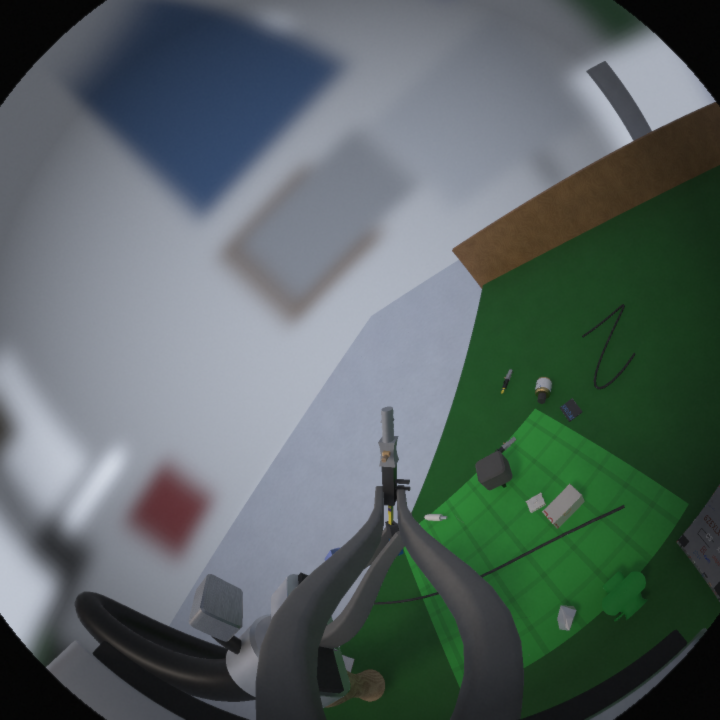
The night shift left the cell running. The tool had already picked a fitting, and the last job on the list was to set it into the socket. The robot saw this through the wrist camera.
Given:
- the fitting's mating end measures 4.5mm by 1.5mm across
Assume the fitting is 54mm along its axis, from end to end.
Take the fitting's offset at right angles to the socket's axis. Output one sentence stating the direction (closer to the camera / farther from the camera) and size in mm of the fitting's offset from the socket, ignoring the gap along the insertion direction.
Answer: The fitting is 36.7 mm closer to the camera.
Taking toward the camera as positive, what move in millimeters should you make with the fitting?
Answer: -36.7 mm
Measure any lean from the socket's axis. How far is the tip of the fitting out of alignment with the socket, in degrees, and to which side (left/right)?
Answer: 8 degrees, left
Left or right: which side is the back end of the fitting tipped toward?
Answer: Right
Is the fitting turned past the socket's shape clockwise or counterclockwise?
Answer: clockwise
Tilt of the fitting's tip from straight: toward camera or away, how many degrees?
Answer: Away, 6°
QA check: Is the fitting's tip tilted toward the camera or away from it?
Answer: The tip is tilted 6° away from the camera.
